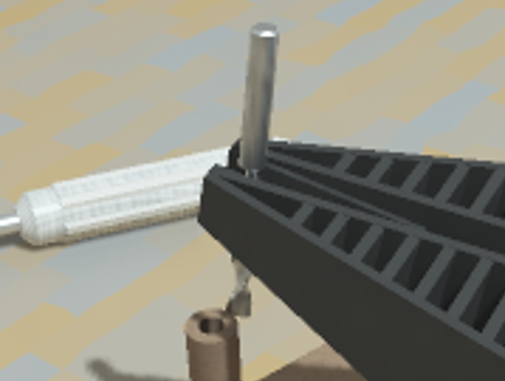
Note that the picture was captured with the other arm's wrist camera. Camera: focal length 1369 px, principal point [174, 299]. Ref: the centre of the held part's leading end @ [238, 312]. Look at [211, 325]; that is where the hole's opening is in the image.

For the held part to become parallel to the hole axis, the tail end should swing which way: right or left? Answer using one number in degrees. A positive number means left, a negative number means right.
7
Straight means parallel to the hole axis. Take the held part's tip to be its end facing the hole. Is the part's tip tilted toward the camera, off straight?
Yes.
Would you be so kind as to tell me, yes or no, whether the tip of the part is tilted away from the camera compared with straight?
No
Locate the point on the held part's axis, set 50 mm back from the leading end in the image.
[263, 43]
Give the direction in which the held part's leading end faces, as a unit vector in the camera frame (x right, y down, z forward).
[-0.05, 0.80, 0.59]
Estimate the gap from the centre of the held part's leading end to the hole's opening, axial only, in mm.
1 mm
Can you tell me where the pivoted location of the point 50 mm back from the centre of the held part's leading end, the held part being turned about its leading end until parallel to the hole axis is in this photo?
[221, 50]
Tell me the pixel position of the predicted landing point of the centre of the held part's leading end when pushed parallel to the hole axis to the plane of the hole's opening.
[238, 319]
